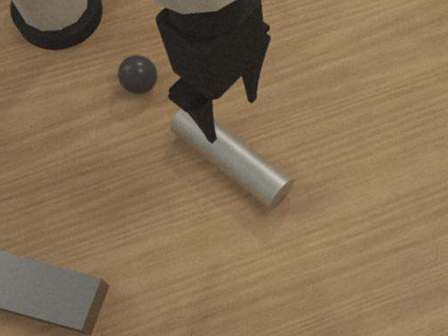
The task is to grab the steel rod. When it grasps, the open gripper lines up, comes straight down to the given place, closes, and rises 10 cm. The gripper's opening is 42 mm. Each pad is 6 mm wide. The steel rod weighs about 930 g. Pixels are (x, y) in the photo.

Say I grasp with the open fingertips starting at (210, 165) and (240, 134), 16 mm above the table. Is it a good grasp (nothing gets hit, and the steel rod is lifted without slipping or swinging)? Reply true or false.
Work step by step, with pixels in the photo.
Way in: clear.
The fingers overlap it by 19 mm from their tips.
Width at the pads: 34 mm
Once gripped, the pads press on it head-on.
Weight: about 930 g
Center of mass: (231, 155), 9 mm horizontally from the middle of where it's gripped
The pads can hold that.
Answer: true
